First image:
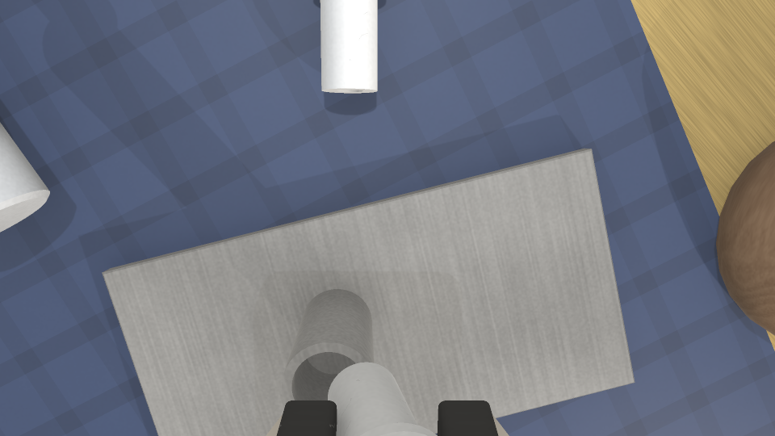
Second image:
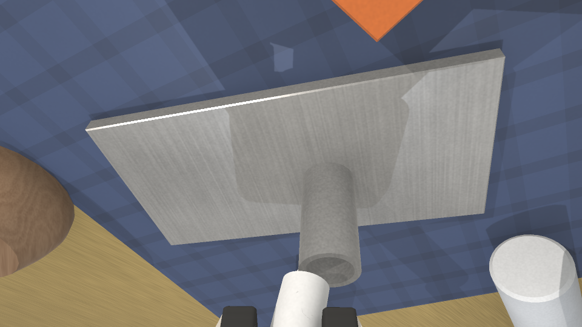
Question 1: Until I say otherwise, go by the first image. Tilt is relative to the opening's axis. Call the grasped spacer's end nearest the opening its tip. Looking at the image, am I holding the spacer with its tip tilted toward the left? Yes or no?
Yes
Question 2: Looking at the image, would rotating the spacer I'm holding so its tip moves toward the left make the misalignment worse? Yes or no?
Yes
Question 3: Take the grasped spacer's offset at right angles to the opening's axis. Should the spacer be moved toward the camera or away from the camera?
away from the camera
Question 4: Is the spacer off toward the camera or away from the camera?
toward the camera
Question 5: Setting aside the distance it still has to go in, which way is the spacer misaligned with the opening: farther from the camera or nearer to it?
Nearer
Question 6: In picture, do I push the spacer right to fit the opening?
No
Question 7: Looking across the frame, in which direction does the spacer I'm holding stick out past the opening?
To the right.
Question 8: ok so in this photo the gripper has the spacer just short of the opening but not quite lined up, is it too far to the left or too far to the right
too far to the right
